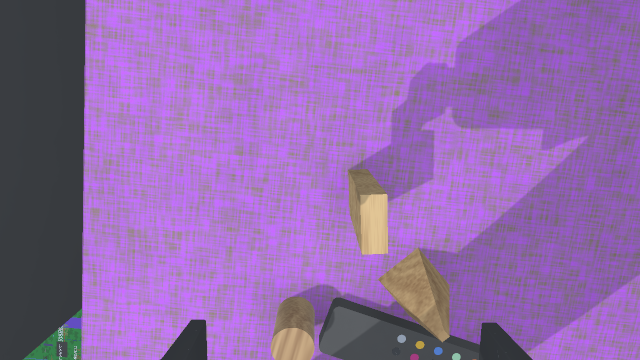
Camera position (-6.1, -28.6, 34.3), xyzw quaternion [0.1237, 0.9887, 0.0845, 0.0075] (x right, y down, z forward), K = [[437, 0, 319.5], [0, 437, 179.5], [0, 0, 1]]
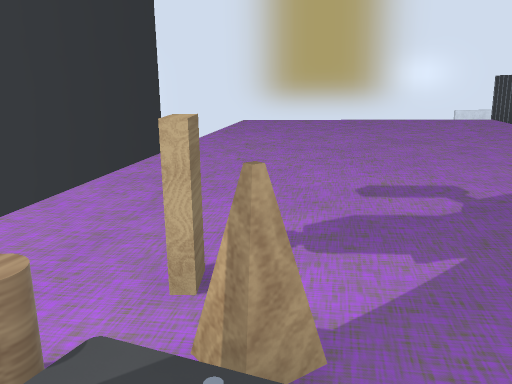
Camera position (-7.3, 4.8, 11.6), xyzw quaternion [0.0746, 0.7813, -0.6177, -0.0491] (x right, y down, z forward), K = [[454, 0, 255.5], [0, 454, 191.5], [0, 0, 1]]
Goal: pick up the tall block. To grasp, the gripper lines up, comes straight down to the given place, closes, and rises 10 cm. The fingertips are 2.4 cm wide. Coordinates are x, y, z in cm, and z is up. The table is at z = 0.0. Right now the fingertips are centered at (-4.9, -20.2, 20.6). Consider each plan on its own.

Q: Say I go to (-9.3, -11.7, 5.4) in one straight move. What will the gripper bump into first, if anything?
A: Nothing

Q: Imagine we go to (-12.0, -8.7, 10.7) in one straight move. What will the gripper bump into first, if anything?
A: Nothing
